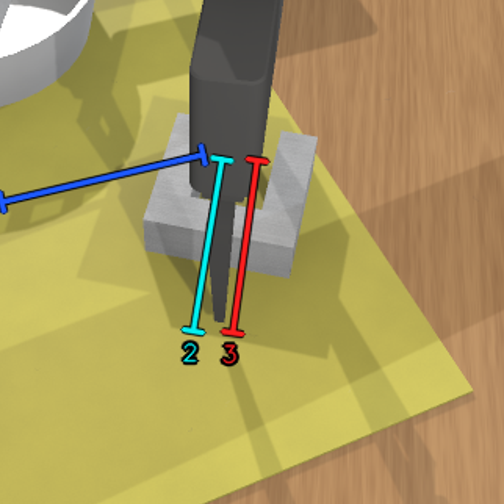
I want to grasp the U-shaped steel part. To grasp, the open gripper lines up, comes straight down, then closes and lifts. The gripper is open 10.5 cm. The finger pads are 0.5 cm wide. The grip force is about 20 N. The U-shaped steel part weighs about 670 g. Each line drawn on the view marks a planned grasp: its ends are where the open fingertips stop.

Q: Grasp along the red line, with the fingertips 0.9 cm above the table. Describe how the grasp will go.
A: It's held firmly, and lifts cleanly.
